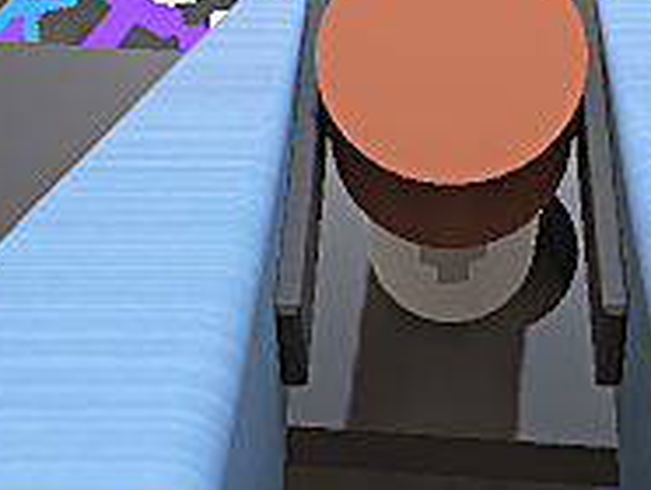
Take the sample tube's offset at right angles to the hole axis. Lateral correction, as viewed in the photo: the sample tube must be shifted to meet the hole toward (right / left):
Right
